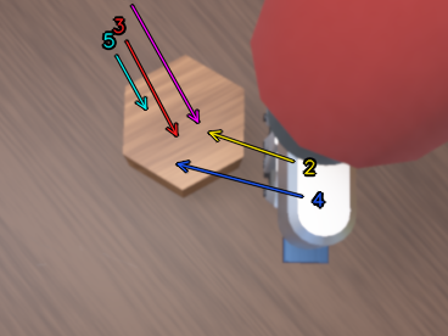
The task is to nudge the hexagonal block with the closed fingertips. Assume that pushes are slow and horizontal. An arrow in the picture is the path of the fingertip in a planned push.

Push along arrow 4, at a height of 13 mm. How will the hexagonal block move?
It slides, and turns clockwise by about 15° (seen from above).
